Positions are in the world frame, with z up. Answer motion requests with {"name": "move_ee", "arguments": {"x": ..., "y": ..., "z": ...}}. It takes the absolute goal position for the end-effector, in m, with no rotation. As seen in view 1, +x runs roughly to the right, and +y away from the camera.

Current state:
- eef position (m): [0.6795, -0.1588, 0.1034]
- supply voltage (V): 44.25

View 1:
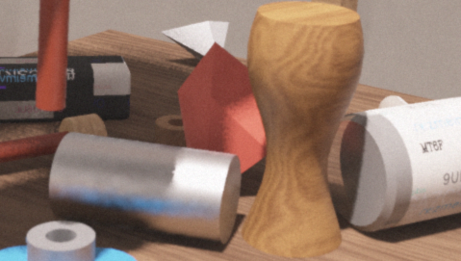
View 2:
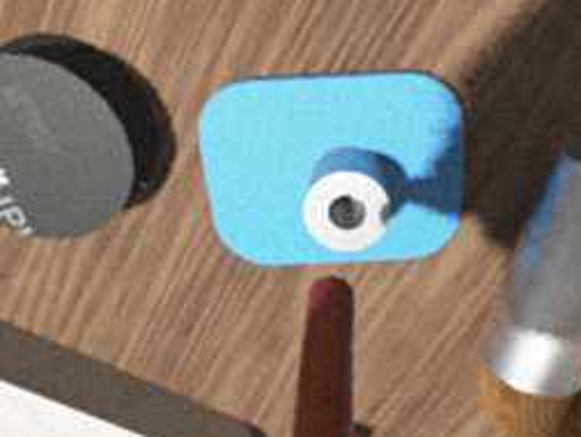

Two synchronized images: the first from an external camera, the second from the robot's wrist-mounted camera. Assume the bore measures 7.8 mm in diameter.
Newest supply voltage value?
44.25 V
